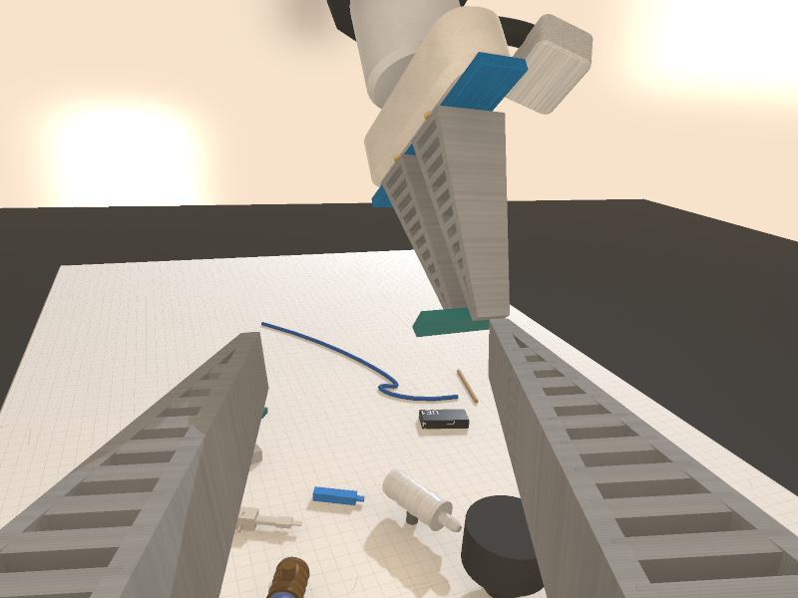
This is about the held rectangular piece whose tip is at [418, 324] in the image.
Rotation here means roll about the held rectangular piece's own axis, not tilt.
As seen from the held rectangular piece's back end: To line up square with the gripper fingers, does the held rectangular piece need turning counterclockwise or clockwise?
Counterclockwise
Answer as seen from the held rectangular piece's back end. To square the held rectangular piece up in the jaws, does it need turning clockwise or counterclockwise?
Counterclockwise
